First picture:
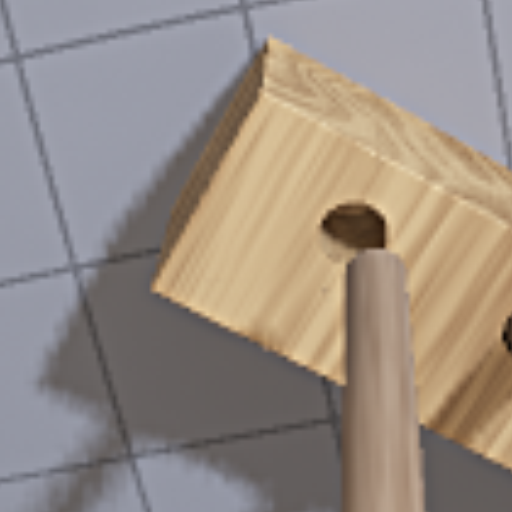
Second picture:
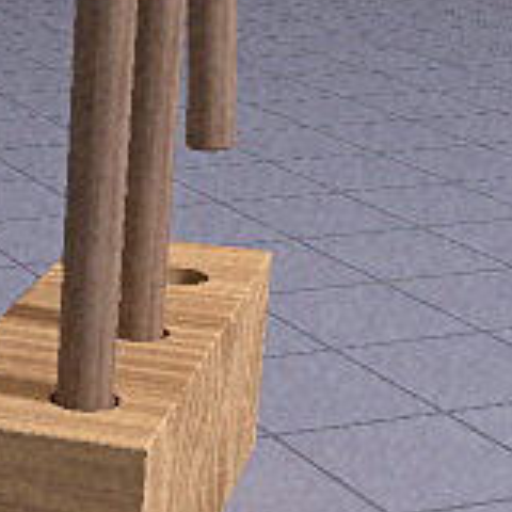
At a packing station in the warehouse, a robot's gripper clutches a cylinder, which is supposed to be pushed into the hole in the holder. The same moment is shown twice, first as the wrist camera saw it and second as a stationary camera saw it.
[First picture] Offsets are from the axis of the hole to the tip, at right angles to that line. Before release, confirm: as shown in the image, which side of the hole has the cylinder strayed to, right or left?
Right

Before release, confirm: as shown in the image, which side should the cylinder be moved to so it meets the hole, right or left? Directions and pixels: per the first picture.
Left

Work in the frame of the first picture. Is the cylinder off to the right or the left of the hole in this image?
The right

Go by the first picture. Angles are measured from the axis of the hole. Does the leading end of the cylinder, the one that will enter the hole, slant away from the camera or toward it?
toward

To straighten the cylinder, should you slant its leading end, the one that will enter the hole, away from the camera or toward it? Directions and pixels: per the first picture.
away

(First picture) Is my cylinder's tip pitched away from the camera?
No.

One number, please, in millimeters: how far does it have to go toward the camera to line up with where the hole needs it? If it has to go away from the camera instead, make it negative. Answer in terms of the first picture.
-2.6 mm

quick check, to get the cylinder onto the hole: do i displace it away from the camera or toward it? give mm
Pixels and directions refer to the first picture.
away from the camera, 2.6 mm

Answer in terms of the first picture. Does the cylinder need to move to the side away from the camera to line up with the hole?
Yes

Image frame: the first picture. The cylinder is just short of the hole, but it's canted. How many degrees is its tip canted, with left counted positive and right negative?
-2°

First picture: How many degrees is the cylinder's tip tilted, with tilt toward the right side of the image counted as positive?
2°
